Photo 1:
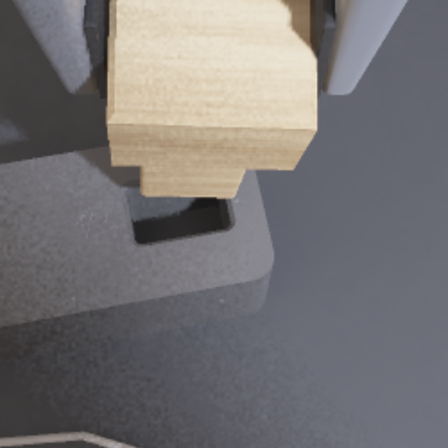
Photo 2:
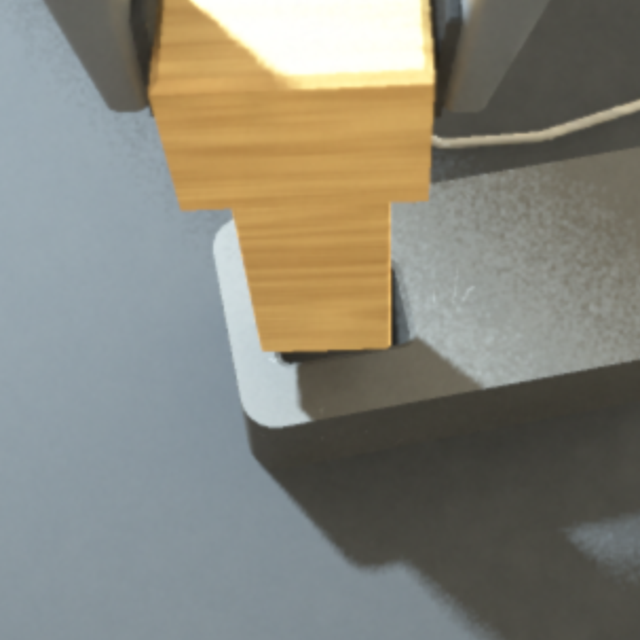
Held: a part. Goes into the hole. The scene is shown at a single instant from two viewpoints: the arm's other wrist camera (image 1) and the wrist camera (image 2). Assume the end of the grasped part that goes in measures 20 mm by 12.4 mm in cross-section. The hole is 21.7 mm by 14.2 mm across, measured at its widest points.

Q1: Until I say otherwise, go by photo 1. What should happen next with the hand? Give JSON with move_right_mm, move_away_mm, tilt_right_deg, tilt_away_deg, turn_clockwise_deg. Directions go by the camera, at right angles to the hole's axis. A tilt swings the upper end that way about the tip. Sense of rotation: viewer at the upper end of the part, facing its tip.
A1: {"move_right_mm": -2.9, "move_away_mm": -4.2, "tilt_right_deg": -3, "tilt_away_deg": 9, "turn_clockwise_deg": -11}
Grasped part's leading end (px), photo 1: x=188, y=168
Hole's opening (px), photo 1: x=178, y=205
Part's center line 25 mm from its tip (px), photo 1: x=195, y=130
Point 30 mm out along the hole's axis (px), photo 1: x=172, y=144
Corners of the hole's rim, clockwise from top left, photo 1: x=124, y=185, x=219, y=168, x=232, y=226, x=134, y=243
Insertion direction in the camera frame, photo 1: [-0.01, 0.31, 0.95]
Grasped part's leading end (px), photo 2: x=325, y=315
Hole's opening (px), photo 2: x=339, y=312
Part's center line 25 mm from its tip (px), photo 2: x=315, y=223
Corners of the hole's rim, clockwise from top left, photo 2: x=266, y=284, x=393, y=262, x=412, y=339, x=282, y=363
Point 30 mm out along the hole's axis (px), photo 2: x=346, y=234
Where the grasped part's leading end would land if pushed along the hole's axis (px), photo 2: x=323, y=337
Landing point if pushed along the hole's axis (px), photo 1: x=189, y=187
